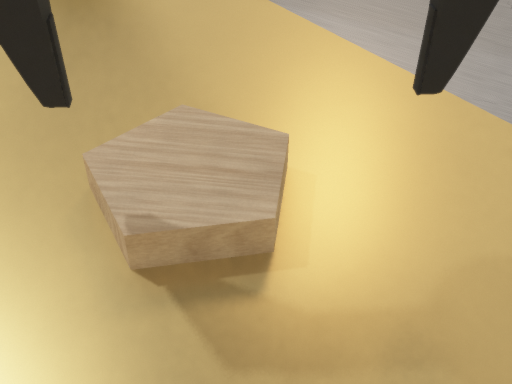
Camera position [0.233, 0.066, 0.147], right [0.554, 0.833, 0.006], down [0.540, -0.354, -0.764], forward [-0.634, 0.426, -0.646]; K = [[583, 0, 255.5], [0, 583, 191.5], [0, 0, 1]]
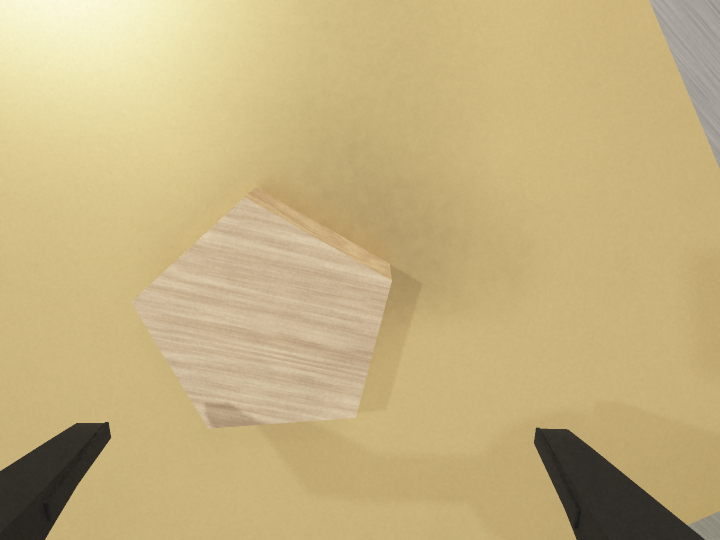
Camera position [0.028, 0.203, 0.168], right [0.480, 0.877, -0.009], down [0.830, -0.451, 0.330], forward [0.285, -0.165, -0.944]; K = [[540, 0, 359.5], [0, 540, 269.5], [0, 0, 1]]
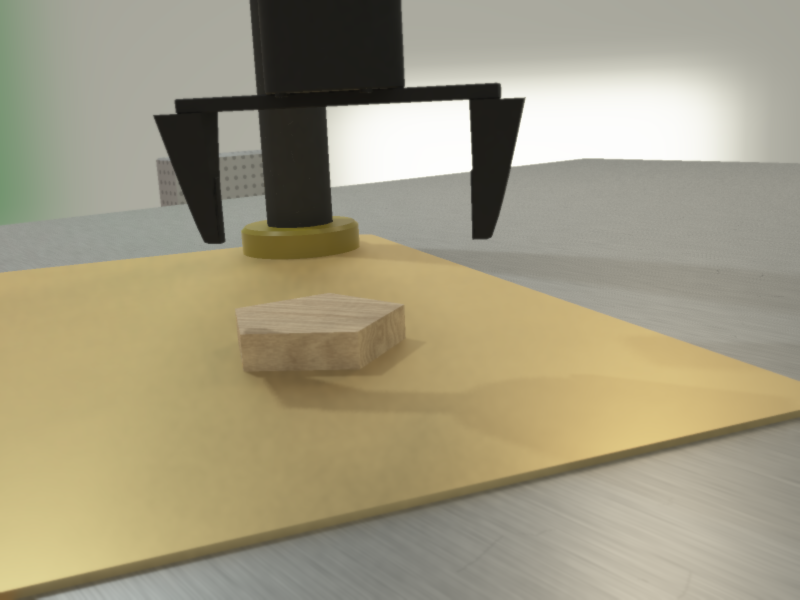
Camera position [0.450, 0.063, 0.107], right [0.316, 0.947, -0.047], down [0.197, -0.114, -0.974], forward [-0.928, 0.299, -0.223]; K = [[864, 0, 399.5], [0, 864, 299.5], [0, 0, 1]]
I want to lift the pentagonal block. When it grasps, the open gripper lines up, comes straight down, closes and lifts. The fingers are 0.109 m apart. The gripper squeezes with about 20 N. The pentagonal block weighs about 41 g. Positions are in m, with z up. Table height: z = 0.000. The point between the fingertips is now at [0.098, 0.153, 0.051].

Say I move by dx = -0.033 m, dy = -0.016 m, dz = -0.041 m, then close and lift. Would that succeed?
Yes
